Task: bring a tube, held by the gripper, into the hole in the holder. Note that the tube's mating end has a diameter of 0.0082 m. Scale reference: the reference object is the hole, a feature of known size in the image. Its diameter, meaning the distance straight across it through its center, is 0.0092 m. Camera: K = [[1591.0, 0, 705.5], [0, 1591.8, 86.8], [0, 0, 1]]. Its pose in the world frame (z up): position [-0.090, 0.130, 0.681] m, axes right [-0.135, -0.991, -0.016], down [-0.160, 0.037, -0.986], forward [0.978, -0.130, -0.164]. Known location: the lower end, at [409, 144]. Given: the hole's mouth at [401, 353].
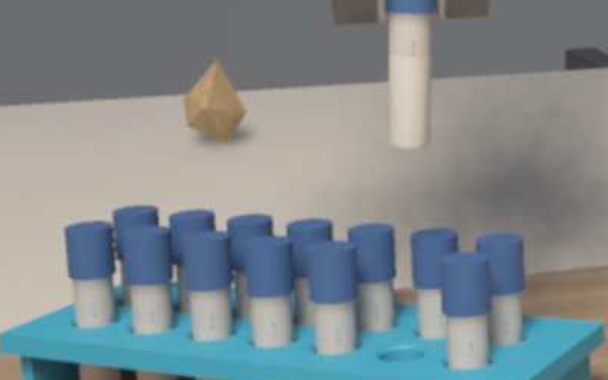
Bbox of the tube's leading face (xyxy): [390, 141, 428, 148]
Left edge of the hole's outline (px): [378, 354]
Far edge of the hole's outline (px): [401, 345]
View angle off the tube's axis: 79°
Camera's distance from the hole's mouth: 33.3 cm
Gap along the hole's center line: 42.8 mm
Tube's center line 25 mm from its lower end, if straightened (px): [403, 19]
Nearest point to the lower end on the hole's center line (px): [391, 145]
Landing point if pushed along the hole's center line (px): [419, 351]
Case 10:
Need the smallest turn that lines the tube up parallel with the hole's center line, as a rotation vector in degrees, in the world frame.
[-3, 0, 0]
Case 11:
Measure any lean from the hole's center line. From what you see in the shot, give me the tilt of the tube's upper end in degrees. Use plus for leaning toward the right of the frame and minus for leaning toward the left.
3°
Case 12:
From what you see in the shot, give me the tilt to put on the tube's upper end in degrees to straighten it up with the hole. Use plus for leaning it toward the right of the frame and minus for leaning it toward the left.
-3°
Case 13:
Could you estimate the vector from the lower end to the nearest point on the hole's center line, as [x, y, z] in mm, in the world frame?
[-0.2, 3.5, 0.0]
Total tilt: 3°
